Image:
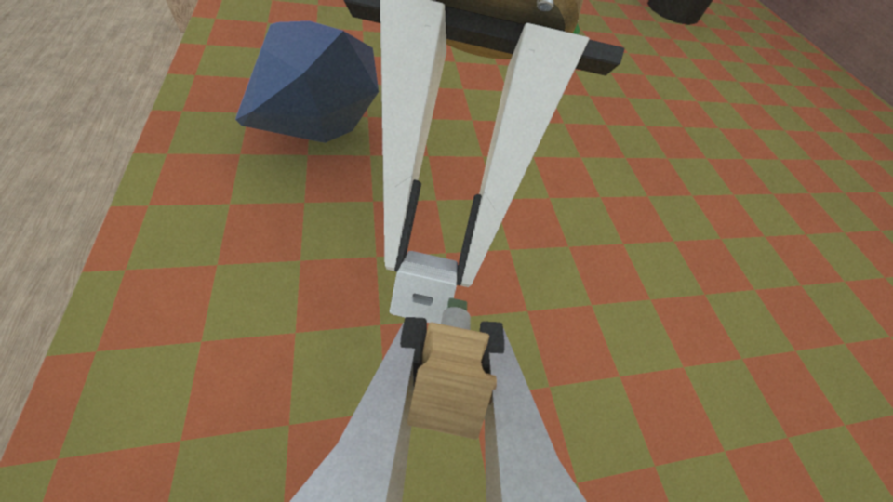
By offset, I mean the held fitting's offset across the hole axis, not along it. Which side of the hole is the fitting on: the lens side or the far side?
the lens side

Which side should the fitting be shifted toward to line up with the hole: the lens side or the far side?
the far side

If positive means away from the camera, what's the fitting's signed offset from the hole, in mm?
-2 mm

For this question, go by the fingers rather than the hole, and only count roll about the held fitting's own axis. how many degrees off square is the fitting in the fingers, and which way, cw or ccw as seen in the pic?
9° cw

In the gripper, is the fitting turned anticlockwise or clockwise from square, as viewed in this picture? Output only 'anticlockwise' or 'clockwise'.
clockwise

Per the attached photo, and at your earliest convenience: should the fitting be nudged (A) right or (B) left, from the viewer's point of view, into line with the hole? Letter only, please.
B

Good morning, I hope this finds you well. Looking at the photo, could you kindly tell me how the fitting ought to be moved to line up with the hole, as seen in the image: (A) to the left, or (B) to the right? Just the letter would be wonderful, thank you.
A
